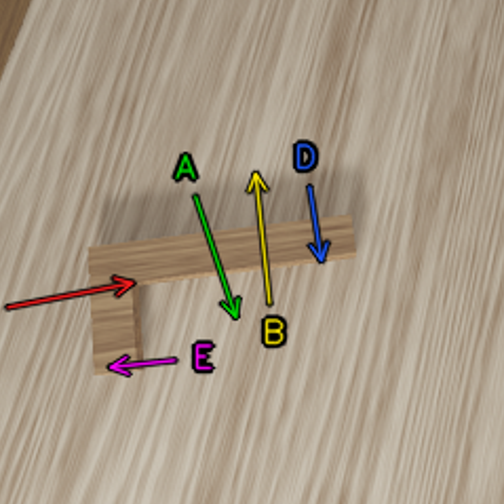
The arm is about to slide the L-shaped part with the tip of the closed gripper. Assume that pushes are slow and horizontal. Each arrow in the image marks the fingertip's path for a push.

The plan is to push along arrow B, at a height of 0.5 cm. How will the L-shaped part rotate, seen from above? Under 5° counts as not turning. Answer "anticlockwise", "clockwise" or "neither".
anticlockwise

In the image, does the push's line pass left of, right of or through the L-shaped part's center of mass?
Right of it

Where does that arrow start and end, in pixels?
From (269, 303) to (255, 173)
